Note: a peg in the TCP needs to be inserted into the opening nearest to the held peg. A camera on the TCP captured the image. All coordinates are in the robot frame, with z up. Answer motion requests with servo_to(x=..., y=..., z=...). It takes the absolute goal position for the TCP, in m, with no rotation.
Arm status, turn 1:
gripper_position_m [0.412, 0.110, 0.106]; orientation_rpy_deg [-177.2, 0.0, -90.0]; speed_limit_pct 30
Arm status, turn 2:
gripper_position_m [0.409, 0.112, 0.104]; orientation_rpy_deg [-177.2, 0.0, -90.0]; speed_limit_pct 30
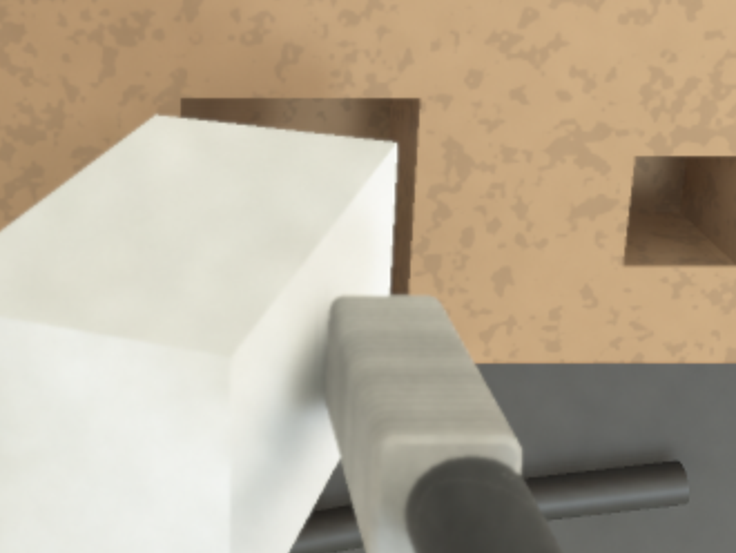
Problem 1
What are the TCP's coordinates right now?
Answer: [0.409, 0.112, 0.104]
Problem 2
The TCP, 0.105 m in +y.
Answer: servo_to(x=0.409, y=0.217, z=0.104)
